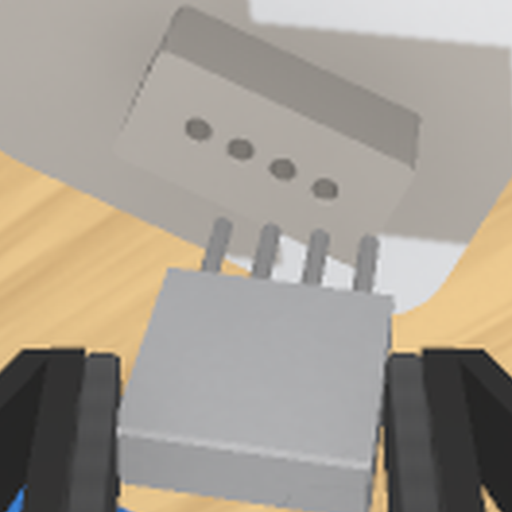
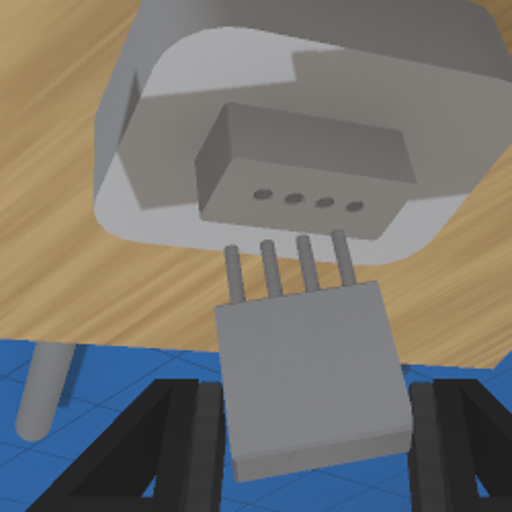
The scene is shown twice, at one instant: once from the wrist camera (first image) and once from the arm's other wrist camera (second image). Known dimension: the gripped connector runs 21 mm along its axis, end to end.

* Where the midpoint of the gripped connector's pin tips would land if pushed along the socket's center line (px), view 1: (305, 188)

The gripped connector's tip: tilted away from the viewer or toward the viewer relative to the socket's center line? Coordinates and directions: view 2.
Away

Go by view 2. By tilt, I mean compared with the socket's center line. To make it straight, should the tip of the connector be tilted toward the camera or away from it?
The tip should be tilted 2° toward the camera.
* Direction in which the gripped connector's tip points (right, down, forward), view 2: [-0.18, -0.65, 0.73]
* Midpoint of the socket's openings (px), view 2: (310, 202)

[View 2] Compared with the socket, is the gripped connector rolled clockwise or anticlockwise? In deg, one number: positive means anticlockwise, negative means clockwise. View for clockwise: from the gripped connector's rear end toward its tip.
23

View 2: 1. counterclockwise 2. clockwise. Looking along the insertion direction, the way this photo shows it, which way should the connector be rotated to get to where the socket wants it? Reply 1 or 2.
2

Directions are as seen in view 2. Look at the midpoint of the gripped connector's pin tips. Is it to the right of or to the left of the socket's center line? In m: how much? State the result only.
0.0032 m left
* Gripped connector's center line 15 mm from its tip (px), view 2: (311, 383)
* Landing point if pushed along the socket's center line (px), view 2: (277, 194)
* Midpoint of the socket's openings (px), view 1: (261, 161)

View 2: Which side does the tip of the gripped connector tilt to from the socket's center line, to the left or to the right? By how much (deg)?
1° left
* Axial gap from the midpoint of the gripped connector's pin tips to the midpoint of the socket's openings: 0.0055 m
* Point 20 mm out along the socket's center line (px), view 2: (345, 386)
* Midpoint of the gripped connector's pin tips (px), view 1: (295, 234)

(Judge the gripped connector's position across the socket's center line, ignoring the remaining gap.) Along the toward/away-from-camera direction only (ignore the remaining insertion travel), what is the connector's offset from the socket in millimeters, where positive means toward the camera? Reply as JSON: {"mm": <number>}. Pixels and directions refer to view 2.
{"mm": 2.3}

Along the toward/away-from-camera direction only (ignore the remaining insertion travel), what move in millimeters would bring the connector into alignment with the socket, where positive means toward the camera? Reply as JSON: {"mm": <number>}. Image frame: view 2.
{"mm": -2.3}
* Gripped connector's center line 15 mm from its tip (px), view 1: (259, 393)
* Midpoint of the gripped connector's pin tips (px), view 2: (284, 241)
